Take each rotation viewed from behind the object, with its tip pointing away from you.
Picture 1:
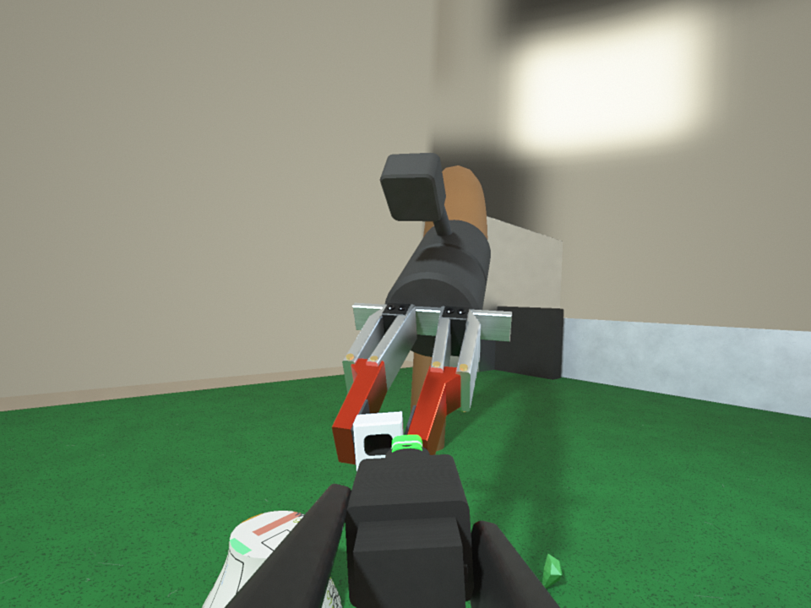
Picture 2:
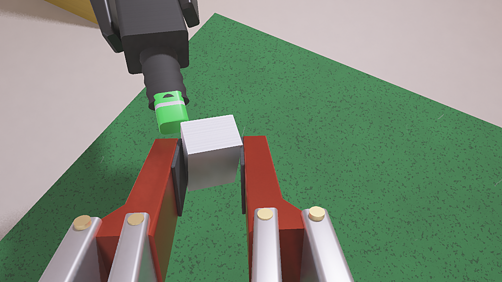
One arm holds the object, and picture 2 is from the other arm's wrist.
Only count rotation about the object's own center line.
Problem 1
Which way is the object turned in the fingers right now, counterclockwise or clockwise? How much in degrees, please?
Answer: 17 degrees counterclockwise
